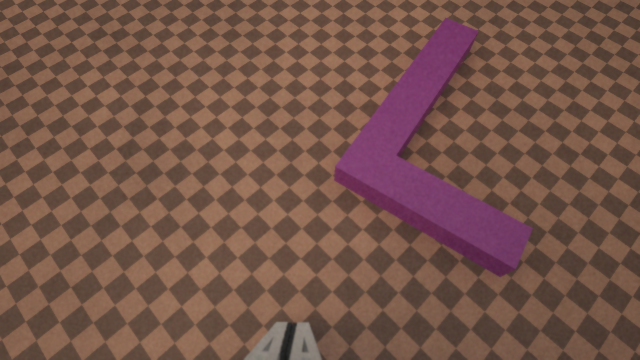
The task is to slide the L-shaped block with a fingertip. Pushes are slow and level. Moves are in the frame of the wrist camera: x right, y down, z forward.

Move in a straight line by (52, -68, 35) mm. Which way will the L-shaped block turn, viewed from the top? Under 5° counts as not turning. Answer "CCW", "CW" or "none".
none

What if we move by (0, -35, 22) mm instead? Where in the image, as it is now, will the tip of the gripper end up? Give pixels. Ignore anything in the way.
(296, 220)

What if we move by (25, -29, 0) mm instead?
(367, 247)
